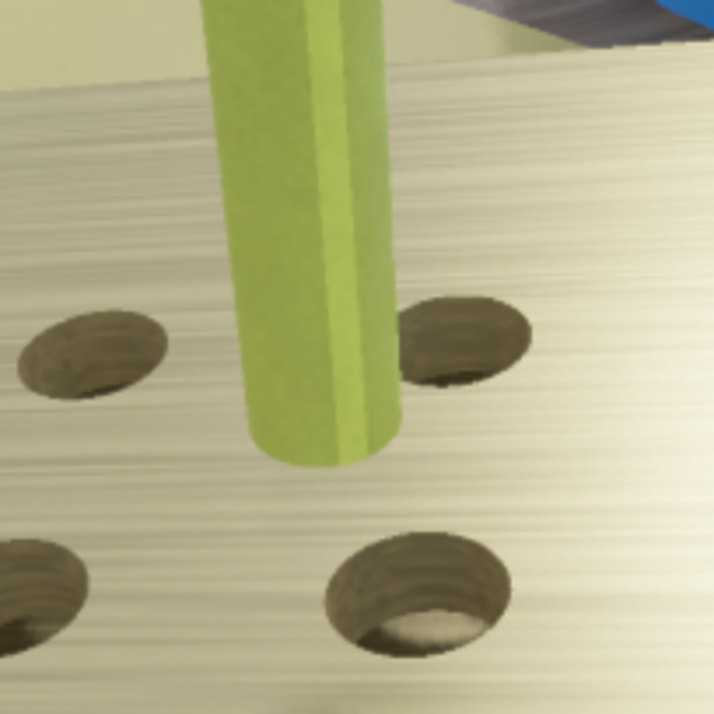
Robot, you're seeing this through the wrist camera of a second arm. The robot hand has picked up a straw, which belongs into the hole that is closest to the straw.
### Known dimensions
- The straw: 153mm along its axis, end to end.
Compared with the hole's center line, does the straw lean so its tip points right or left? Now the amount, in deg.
Left, 4°
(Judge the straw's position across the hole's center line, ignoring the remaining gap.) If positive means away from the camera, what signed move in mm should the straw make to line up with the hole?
-2 mm
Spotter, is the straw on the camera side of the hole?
No
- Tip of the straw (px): (325, 420)
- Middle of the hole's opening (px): (417, 592)
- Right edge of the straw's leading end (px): (401, 412)
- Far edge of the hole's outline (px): (407, 533)
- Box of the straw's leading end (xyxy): [248, 375, 401, 467]
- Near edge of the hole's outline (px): (428, 656)
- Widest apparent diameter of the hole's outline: 188 px
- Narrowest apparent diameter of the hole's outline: 125 px
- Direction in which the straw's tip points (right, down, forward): [0.08, 0.76, 0.65]
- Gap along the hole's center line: 14 mm
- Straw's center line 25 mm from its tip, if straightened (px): (264, 56)
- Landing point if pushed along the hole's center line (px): (351, 582)
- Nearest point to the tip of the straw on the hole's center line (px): (395, 429)
